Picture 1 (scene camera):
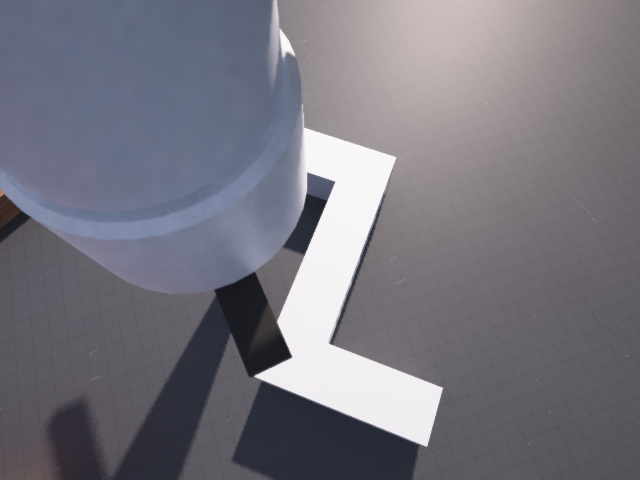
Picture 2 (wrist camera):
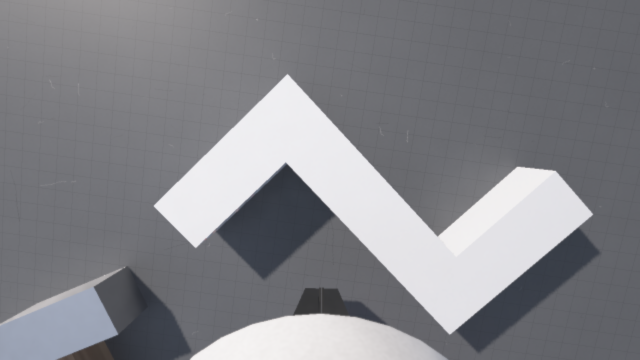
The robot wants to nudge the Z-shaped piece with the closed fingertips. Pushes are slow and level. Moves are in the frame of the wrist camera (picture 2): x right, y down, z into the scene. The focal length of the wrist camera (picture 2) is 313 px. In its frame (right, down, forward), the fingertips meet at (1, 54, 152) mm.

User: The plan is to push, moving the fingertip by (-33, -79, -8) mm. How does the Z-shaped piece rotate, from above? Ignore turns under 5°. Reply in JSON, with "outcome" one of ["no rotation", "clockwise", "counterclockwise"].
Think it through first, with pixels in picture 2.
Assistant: The push goes from (321, 292) to (250, 125).
In picture 2, it goes mostly up.
The center of mass is at (367, 204).
The push's line passes left of the center of mass.
Pushing up, left of the center of mass, turns it clockwise.
Answer: {"outcome": "clockwise"}
